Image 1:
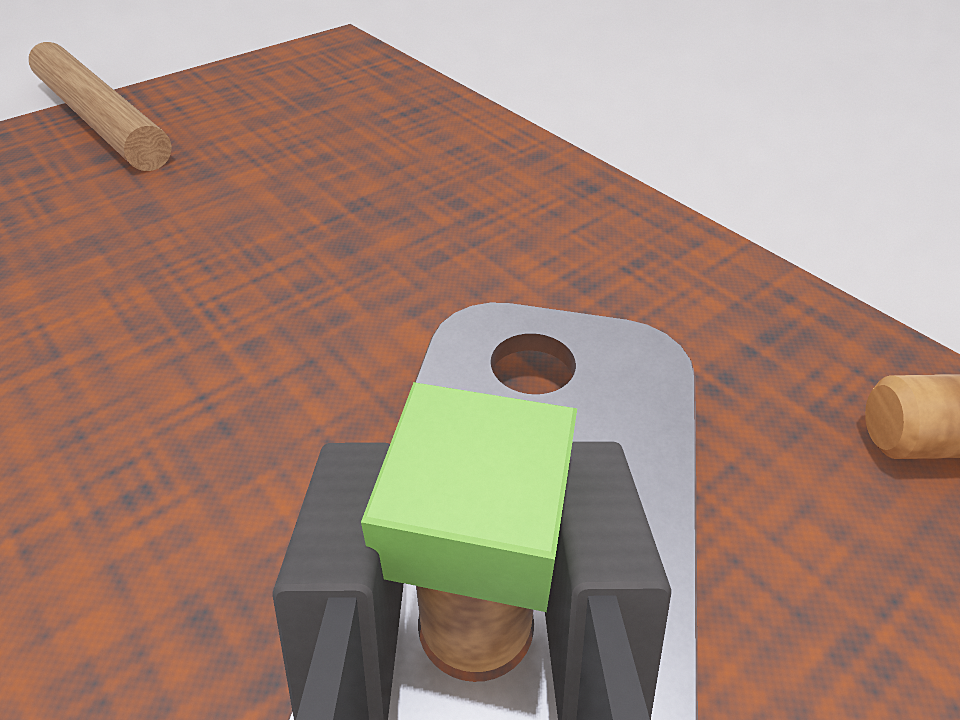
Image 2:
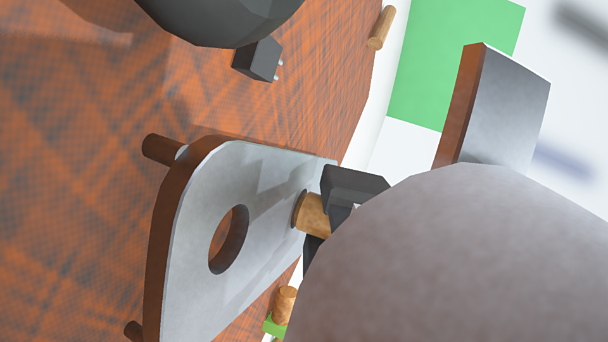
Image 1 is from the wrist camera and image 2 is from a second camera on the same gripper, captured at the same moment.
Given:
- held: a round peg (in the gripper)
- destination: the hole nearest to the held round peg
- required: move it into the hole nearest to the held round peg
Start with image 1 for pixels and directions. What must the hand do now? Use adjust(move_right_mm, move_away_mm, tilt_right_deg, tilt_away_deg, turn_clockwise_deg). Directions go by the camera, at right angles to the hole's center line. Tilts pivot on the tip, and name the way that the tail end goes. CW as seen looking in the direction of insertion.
adjust(0.0, 0.0, 0, 0, 0)
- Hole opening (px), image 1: [476, 621]
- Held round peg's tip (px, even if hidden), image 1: [476, 620]
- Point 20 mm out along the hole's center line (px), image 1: [476, 556]
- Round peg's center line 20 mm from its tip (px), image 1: [476, 554]
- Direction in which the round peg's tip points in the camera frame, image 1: [0.00, 0.70, 0.71]
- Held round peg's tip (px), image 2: [300, 209]
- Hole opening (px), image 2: [299, 208]
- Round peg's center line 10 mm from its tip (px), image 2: [322, 216]
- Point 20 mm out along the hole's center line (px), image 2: [344, 224]
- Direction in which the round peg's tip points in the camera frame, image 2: [-0.92, -0.30, 0.24]
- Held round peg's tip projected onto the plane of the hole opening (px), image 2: [299, 208]
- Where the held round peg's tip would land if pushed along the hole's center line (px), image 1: [476, 621]
